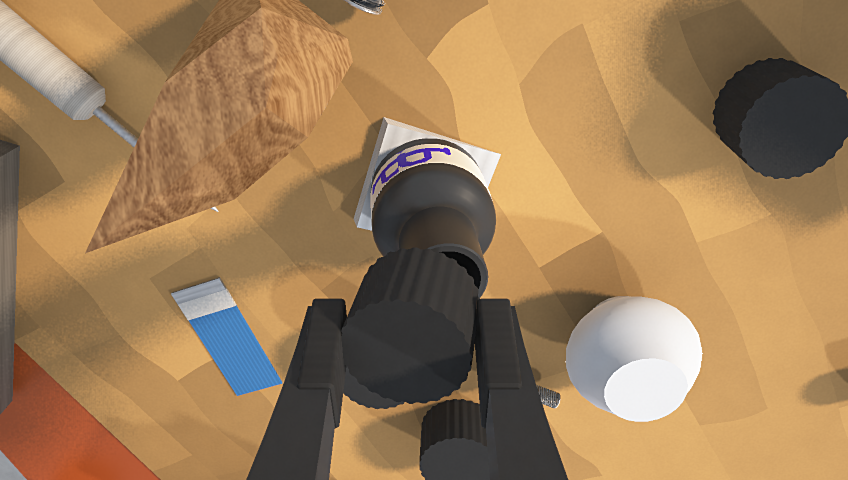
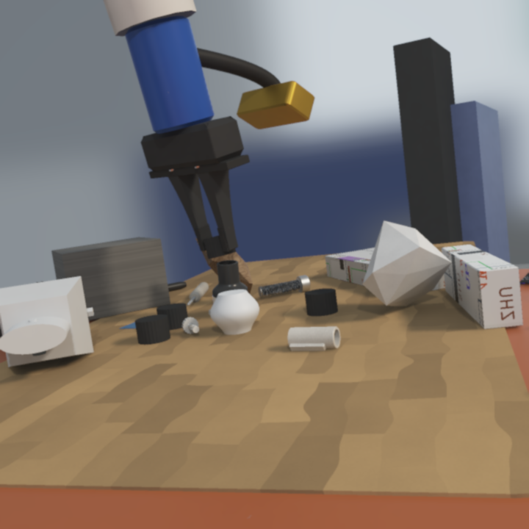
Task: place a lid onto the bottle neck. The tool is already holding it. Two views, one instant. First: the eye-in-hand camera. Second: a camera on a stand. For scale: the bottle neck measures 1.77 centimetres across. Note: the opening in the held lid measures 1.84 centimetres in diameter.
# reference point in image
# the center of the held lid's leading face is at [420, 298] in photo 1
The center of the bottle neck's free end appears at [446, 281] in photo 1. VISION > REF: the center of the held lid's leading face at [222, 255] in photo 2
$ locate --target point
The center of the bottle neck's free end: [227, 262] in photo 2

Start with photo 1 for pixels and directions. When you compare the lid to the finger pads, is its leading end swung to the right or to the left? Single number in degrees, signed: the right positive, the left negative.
9

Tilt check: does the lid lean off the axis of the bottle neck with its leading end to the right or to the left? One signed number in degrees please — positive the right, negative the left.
14

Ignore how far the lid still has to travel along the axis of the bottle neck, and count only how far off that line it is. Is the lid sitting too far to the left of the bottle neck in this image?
Yes

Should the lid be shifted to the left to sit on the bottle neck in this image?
No
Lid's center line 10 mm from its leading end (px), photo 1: [411, 330]
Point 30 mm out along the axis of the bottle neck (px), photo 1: [467, 382]
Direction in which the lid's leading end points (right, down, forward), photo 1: [0.16, -0.51, 0.84]
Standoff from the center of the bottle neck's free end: 5.4 mm
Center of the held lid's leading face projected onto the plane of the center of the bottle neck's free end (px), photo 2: [222, 261]
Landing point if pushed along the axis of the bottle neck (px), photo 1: [418, 283]
